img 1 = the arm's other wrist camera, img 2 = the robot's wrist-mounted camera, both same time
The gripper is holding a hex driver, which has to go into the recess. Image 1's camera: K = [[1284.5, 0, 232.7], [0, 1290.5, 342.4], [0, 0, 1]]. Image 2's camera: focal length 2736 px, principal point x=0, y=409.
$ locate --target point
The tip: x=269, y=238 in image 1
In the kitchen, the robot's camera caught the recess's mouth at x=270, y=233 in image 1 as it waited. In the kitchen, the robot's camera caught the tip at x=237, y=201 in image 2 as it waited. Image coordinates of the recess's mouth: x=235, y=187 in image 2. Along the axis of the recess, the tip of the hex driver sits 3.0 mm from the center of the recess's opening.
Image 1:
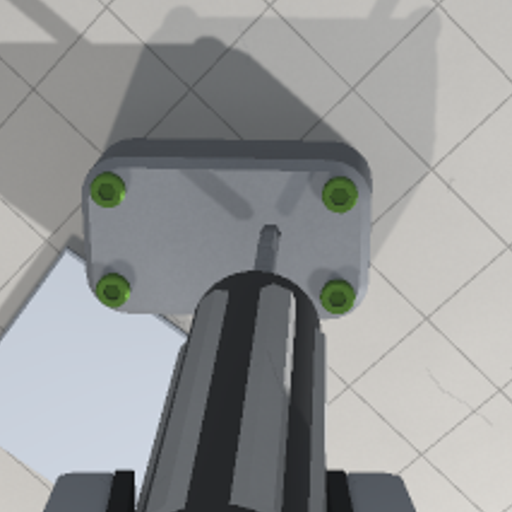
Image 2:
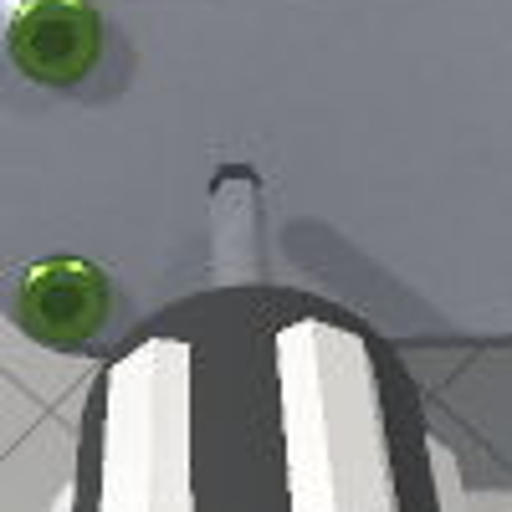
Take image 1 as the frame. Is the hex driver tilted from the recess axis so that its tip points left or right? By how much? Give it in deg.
2° left
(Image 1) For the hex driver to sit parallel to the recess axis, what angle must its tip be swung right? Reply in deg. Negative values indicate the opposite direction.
2
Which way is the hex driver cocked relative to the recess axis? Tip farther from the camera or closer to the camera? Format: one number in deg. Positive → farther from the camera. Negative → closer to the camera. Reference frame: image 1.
1
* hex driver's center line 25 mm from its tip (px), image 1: x=262, y=289
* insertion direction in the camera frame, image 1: [0.11, -0.39, 0.91]
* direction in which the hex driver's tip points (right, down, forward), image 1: [0.07, -0.39, 0.92]
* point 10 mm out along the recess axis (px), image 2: x=244, y=234
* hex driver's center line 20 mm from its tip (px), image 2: x=243, y=303
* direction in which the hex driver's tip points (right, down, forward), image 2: [0.06, -0.39, 0.92]
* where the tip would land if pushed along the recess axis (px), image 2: x=234, y=187
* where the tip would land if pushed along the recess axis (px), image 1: x=270, y=233
